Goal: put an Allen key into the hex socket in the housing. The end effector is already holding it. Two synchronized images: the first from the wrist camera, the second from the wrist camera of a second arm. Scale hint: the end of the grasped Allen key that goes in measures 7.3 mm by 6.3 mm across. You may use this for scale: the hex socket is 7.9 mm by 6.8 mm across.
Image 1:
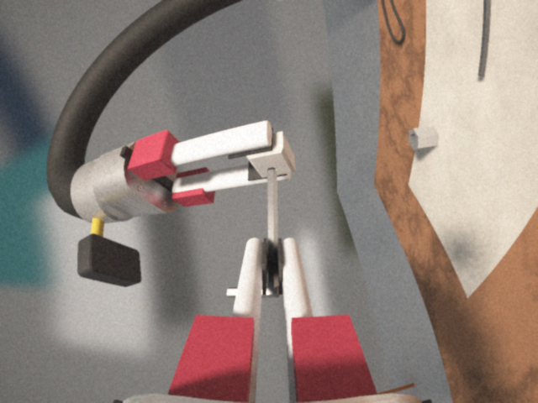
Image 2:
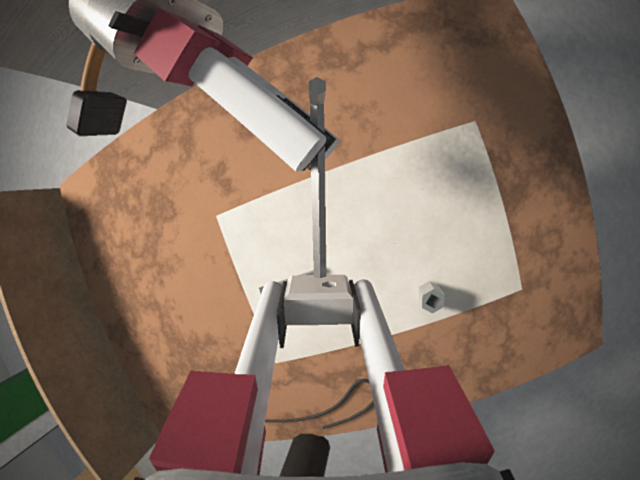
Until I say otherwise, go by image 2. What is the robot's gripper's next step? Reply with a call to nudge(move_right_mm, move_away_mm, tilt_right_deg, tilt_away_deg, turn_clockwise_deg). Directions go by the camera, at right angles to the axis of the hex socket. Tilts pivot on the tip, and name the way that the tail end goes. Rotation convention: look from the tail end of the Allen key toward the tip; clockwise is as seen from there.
nudge(4.3, -1.4, 0, 0, 0)
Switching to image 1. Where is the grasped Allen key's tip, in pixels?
(272, 171)
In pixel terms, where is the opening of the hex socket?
(272, 169)
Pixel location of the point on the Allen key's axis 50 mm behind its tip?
(272, 239)
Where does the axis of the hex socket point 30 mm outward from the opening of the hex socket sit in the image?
(272, 207)
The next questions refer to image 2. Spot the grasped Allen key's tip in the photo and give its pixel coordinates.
(320, 275)
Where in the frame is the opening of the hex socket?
(328, 284)
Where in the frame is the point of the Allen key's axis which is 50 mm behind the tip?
(318, 172)
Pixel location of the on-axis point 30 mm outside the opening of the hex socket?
(328, 224)
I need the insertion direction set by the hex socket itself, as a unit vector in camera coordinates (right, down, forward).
[0.02, 0.96, 0.27]
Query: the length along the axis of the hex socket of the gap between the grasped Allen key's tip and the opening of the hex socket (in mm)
4.1 mm
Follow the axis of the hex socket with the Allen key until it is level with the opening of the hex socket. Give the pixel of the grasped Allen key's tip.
(320, 283)
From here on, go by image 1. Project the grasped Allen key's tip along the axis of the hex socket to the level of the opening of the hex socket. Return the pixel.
(272, 166)
